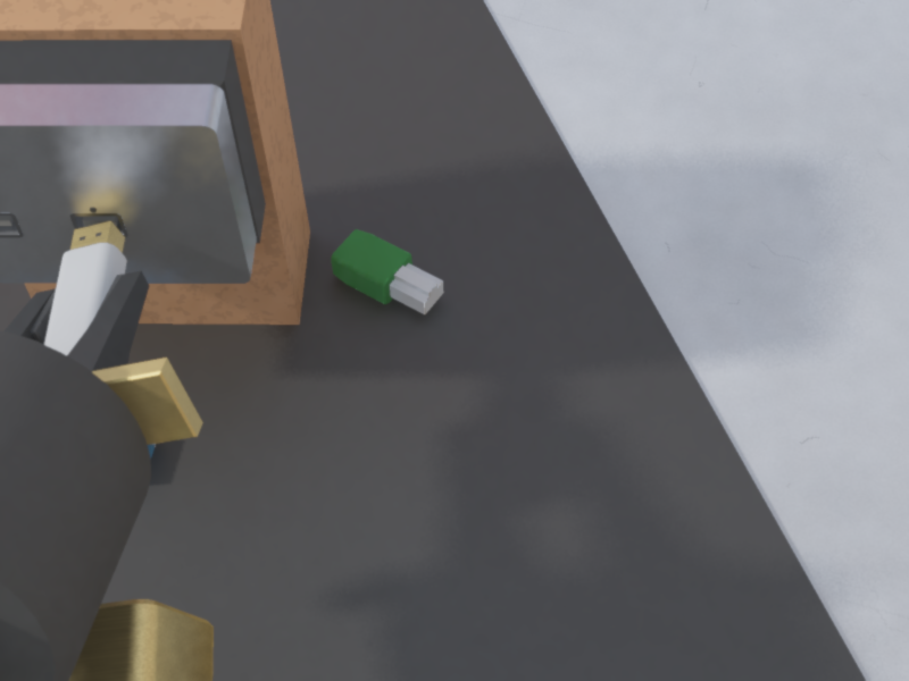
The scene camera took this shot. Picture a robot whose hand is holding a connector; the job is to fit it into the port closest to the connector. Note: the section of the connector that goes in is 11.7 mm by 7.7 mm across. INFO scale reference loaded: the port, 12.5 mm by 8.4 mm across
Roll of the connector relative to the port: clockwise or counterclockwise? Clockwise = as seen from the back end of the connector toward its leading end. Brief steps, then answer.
Across its leading end, its midline runs from (81, 237) to (118, 228)
Matched to the port, that would run from (79, 233) to (120, 232)
So it's rolled about 18° counterclockwise
=> Counterclockwise

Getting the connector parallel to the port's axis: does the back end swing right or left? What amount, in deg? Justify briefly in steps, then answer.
Leading end at (99, 233)
30 mm back along its center line: (83, 317)
If it were straight, that would be at (80, 317)
The difference has a component of 3.2 px right
At about 3.81 px/mm, that's 3.2 / 3.81 = 0.8 mm
Its back end leans asin(0.8 / 30) = 2° that way, so its leading end points left
=> 2° left

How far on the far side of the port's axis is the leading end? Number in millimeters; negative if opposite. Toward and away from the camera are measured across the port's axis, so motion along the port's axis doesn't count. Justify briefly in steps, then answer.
Leading end at (99, 233), port at (99, 225)
Gap along the axis ≈ 2.6 mm
Pushed straight in, it lands at (101, 226)
Its miss has a component of 0.1 px to the far side
Scale that way ≈ 2.18 px/mm
Offset = 0.1 / 2.18 = 0.0 mm
=> 0.0

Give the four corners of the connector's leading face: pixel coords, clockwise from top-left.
(74, 229), (111, 220), (125, 237), (88, 245)

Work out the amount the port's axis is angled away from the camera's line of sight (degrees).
51

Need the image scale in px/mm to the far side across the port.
2.2

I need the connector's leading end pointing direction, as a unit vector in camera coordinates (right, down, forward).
[0.00, -0.81, 0.59]
